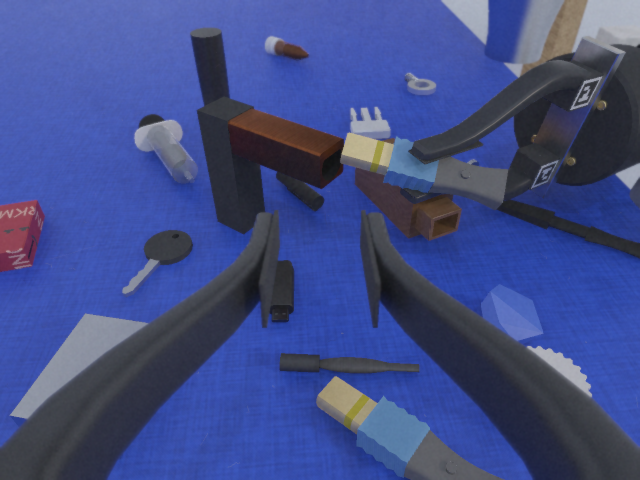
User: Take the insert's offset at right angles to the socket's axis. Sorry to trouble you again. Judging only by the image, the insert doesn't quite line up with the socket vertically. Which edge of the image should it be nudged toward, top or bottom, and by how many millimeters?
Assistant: Bottom, 8.6 mm
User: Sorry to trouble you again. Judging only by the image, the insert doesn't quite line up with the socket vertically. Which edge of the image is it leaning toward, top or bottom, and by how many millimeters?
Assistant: Top, 8.6 mm
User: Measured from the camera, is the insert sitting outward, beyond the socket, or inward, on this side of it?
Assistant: Inward
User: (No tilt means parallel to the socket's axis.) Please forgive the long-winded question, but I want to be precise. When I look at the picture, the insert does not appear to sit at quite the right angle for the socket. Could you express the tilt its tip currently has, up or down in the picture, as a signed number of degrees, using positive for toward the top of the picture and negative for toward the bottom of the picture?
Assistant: -4°
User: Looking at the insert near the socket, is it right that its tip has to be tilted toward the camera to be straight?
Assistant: No
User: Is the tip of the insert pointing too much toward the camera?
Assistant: Yes
